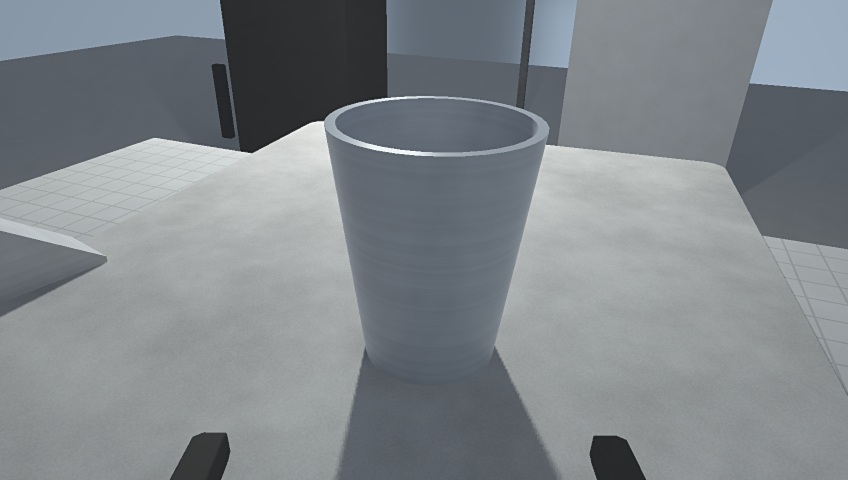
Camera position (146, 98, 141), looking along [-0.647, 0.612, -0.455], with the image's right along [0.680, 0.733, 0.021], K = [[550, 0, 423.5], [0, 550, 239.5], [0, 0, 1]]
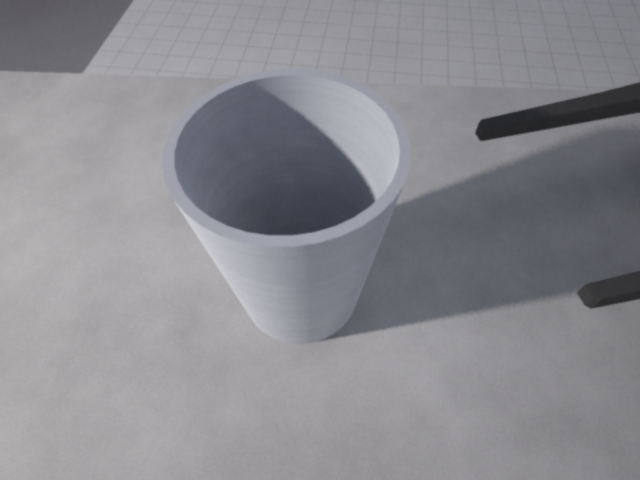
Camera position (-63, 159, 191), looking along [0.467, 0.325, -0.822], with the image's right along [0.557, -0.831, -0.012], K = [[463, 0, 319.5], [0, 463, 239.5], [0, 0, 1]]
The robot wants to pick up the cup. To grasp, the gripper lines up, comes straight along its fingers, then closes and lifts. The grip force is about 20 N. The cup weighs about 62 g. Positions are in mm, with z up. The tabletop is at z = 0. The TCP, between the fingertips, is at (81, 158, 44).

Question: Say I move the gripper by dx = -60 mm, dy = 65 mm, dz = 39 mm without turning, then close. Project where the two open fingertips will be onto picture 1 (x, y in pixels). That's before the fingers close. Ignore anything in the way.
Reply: (317, 151) and (559, 155)

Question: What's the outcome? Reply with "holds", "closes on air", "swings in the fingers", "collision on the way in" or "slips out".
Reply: holds

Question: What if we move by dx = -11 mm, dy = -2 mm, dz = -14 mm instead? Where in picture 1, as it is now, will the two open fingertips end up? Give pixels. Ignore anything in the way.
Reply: (210, 460) and (538, 462)

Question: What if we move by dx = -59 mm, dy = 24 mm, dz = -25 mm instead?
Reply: (226, 358) and (465, 360)
